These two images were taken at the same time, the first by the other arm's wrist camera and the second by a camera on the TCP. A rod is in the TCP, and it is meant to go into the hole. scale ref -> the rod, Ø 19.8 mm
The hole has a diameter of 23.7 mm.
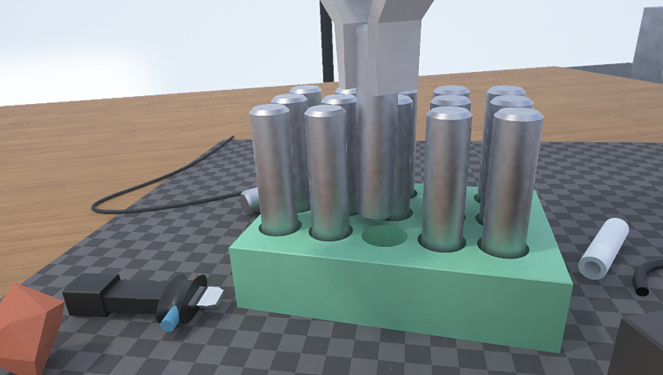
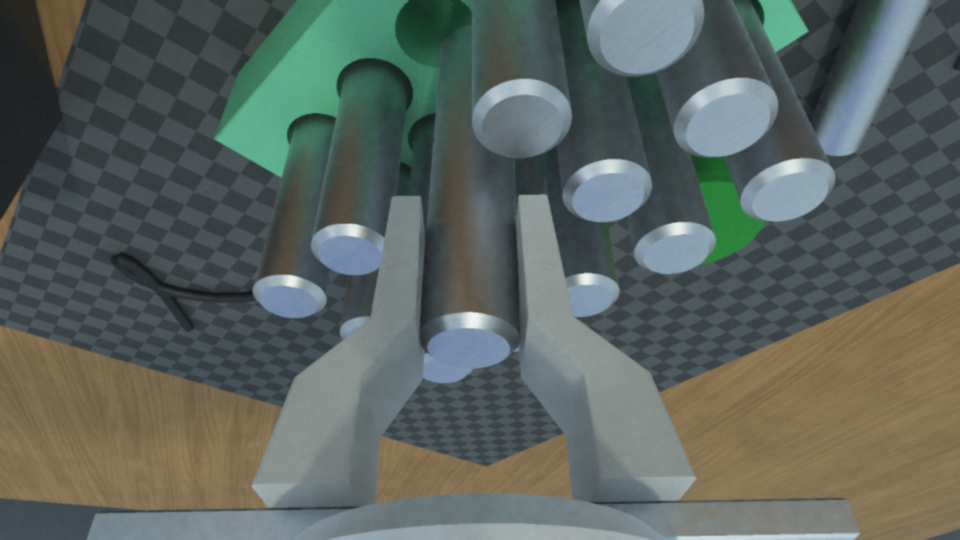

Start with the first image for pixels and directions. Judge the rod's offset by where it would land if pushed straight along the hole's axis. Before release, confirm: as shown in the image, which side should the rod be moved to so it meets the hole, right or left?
Right
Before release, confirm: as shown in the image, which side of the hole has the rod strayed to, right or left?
Left
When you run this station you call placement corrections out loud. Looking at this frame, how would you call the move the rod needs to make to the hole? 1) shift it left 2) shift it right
2
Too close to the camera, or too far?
Too far.
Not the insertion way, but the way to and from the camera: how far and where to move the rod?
10.2 mm closer to the camera
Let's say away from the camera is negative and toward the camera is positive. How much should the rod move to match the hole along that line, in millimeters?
+10.2 mm
